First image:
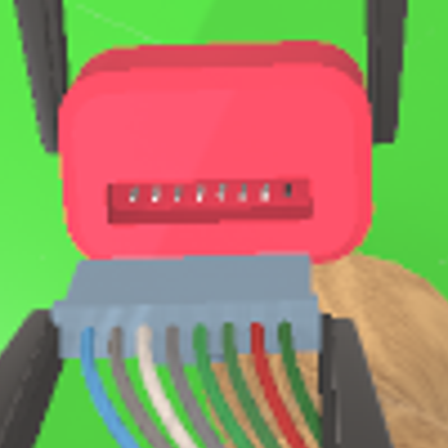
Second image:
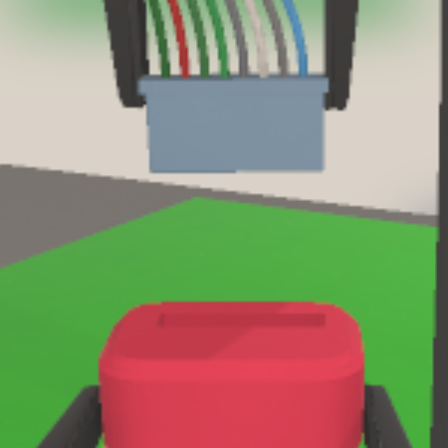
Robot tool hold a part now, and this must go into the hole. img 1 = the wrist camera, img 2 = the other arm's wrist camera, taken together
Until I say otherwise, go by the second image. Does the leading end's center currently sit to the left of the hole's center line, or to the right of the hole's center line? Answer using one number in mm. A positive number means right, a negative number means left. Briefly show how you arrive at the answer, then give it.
Leading end at (237,168), hole at (241,320)
Gap along the axis ≈ 25.9 mm
Pushed straight in, it lands at (241,320)
Its miss has a component of 0.0 px left
Scale that way ≈ 6.02 px/mm
Offset = 0.0 / 6.02 = 0.0 mm
Answer: 0.0
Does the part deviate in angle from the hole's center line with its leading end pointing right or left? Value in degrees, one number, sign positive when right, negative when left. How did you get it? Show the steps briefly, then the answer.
Leading end at (237,168)
10 mm back along its center line: (235,105)
If it were straight, that would be at (236,105)
The difference has a component of 0.7 px left
At about 6.51 px/mm, that's 0.7 / 6.51 = 0.1 mm
Its back end leans asin(0.1 / 10) = 1° that way, so its leading end points right
Answer: 1
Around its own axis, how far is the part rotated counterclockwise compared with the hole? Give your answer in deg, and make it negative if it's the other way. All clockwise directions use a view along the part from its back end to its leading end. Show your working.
Across its leading end, its midline runs from (152,169) to (323,167)
Matched to the hole, that would run from (152,169) to (323,167)
So it's rolled about 0°
Answer: 0
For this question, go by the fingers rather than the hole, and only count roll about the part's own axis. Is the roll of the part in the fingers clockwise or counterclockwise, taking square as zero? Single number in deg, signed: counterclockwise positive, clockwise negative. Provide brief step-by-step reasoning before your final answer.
Across its leading end, its midline runs from (152,169) to (323,167)
Square in the fingers, that would run from (152,168) to (323,169)
So it's rolled about 3° counterclockwise
Answer: 3
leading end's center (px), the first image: (194,277)
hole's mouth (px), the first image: (209,201)
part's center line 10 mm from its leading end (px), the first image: (189,313)
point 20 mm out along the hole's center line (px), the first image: (198,258)
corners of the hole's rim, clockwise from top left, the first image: (104,182), (311,177), (313,220), (107,225)
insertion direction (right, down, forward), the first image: [0.02, -0.27, 0.96]
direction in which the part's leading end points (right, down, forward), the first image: [0.01, -0.27, 0.96]
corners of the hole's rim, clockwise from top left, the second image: (160,313), (323,313), (324,327), (155,327)
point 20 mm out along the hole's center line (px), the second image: (238,204)
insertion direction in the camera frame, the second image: [0.00, 0.94, 0.34]
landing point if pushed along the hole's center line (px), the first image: (209,201)
